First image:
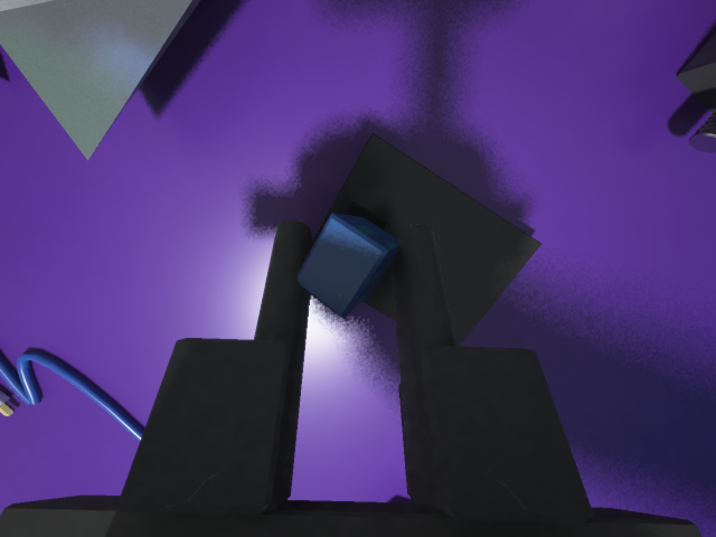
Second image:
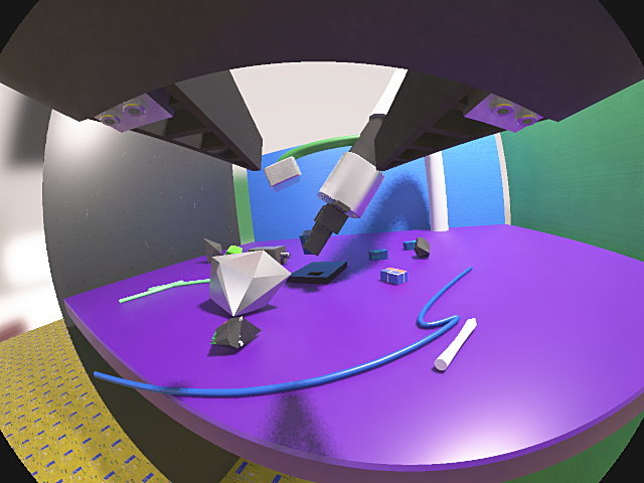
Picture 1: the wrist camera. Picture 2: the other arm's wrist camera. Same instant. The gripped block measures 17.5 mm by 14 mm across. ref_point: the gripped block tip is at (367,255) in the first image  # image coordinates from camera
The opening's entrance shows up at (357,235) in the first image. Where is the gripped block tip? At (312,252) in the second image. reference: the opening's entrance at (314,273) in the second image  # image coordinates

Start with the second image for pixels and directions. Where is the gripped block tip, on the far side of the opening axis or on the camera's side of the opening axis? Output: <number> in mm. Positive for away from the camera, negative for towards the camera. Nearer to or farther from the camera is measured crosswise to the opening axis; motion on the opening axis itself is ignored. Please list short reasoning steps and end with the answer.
Tip at (312,252), opening at (314,273)
Gap along the axis ≈ 26.9 mm
Pushed straight in, it lands at (315,272)
Its miss has a component of 0.4 px away from the camera
Scale that way ≈ 0.21 px/mm
Offset = 0.4 / 0.21 = 1.9 mm
Answer: 1.9

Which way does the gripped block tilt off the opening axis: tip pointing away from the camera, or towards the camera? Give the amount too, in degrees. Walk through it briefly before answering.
If it were straight, the gripped block would be seen about 80° from end-on
It's seen about 62° from end-on
Its back end leans 80 - 62 = 18° towards the camera, so its tip points away from the camera
Answer: Away, 18 degrees

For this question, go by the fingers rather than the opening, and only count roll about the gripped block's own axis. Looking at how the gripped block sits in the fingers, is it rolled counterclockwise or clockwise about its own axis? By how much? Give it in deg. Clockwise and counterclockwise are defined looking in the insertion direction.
Clockwise, 30 degrees

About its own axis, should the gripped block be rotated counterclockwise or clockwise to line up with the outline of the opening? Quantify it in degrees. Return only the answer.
0 degrees

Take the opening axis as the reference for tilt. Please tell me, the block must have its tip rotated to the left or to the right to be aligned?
To the left.

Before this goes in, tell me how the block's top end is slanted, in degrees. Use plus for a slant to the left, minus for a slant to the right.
+7°
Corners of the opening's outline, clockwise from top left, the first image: (353,204), (386,224), (361,264), (329,246)
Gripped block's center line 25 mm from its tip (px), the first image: (340,266)
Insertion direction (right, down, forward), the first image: [0.01, -0.30, 0.95]
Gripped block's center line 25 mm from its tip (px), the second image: (308,233)
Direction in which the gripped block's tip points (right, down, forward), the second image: [0.21, 0.88, 0.43]
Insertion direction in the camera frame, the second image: [0.11, 0.99, 0.13]
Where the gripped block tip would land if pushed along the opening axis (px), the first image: (362,238)
